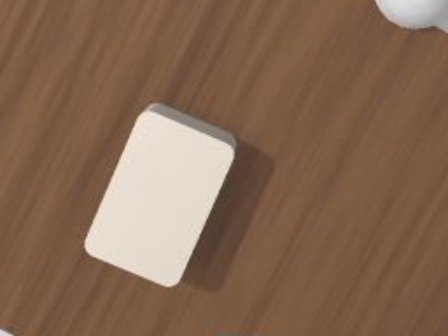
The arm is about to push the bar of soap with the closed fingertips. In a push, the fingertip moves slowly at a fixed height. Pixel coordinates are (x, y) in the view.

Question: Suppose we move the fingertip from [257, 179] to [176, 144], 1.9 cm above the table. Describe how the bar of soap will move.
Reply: It slides, and turns counterclockwise by about 35° (seen from above).
